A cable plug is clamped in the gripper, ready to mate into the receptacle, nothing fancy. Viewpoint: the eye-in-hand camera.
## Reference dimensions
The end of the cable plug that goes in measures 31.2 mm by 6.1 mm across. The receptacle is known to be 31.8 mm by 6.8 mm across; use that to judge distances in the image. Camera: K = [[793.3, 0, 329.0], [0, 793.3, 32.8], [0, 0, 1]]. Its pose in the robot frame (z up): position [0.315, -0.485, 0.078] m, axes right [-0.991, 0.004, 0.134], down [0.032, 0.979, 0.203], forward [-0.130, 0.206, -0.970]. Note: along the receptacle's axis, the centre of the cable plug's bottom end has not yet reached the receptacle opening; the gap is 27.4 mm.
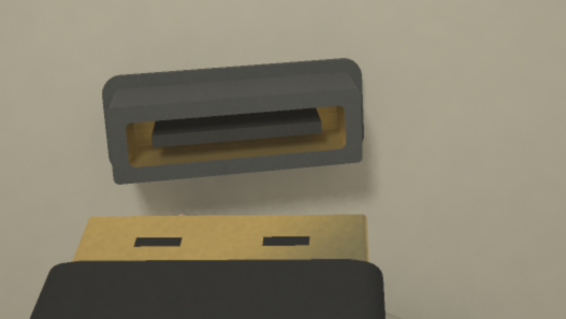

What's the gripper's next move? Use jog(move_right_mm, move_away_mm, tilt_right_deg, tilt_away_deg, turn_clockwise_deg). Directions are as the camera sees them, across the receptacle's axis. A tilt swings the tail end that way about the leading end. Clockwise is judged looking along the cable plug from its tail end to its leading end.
jog(1.7, -2.1, 9, -18, 0)
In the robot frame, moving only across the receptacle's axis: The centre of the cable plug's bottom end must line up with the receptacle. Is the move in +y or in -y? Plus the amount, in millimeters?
-y, 2.1 mm
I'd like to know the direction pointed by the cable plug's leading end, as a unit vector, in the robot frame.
[-0.14, -0.32, -0.94]
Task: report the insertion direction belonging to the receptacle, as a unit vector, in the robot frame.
[0.00, 0.00, -1.00]
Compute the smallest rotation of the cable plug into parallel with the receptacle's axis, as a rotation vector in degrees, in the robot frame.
[18, -8, 0]
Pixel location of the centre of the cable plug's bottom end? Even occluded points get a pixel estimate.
(229, 234)
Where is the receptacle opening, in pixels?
(238, 136)
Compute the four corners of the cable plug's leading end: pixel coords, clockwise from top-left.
(88, 214), (367, 212), (367, 252), (97, 254)
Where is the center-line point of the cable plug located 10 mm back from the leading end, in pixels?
(217, 304)
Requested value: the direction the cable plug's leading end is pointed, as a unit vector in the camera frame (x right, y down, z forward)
[0.02, -0.50, 0.86]
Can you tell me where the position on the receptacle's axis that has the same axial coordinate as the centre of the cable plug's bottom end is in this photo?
(243, 215)
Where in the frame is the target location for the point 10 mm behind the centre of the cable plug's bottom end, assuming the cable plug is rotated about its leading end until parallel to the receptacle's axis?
(230, 278)
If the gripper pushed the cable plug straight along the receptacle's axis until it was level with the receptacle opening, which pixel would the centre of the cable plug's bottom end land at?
(227, 150)
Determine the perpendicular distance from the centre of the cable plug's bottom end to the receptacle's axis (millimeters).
2.7 mm
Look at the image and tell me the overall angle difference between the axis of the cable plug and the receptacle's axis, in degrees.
20.3°
